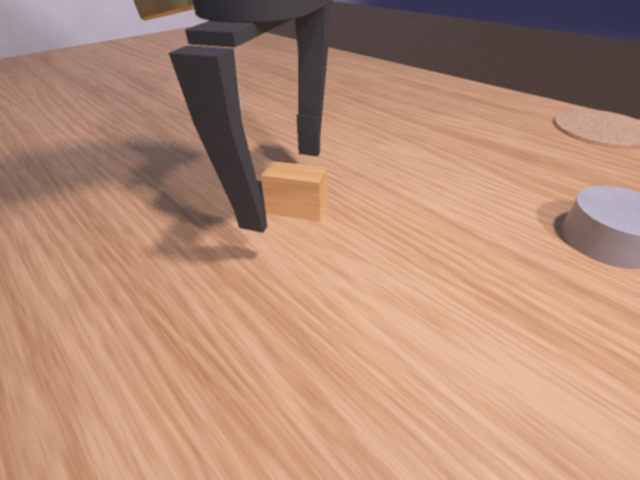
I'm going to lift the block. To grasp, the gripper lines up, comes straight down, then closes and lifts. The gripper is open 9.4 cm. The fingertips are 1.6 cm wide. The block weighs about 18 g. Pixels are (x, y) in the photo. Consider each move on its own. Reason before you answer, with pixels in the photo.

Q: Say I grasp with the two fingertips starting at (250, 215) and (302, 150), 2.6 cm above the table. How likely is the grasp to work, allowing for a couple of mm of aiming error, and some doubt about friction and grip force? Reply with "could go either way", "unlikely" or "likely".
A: Way in: clear.
The fingers overlap it by 0.7 cm from their tips.
Width at the pads: 2.1 cm
Once gripped, the pads press on it head-on.
Weight: about 18 g
Center of mass: (295, 191), 1.1 cm horizontally from the middle of where it's gripped
The pads can hold that.
Answer: likely

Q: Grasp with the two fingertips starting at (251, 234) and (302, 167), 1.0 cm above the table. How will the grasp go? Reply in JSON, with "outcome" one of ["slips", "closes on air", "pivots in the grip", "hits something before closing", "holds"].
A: Way in: clear.
The fingers overlap it by 2.3 cm from their tips.
Width at the pads: 2.1 cm
Once gripped, the pads press on it head-on.
Weight: about 18 g
Center of mass: (295, 191), 1.3 cm horizontally from the middle of where it's gripped
The pads can hold that.
Answer: {"outcome": "holds"}

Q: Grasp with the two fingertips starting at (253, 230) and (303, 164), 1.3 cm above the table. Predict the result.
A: Way in: clear.
The fingers overlap it by 2.0 cm from their tips.
Width at the pads: 2.1 cm
Once gripped, the pads press on it head-on.
Weight: about 18 g
Center of mass: (295, 191), 1.1 cm horizontally from the middle of where it's gripped
The pads can hold that.
Answer: It's held firmly, and lifts cleanly.
